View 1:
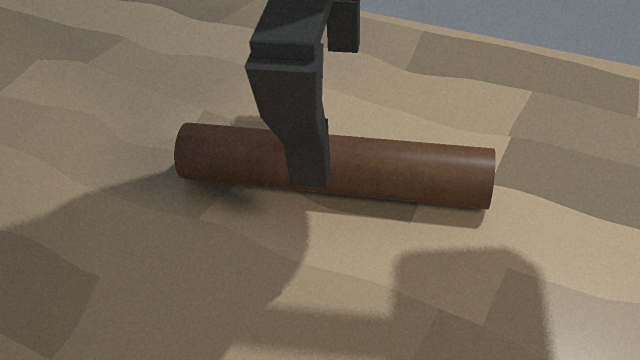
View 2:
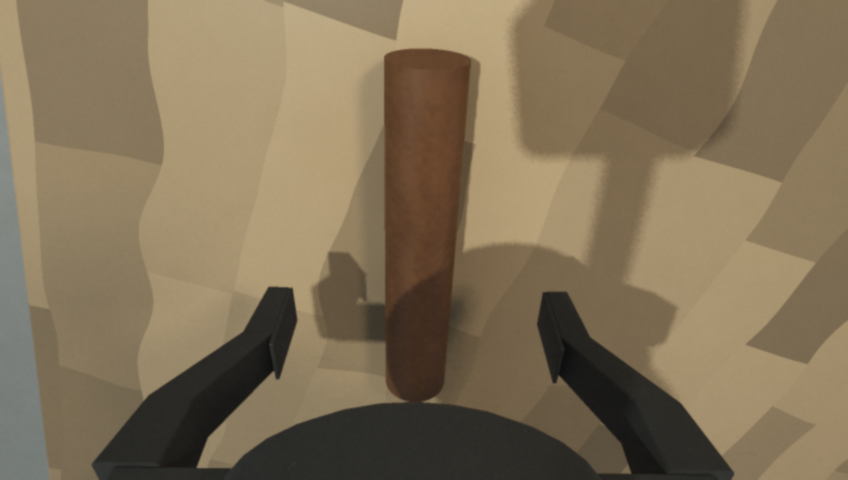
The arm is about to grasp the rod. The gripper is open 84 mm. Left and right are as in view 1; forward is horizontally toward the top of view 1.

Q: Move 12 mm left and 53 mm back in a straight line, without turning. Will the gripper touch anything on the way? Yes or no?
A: No
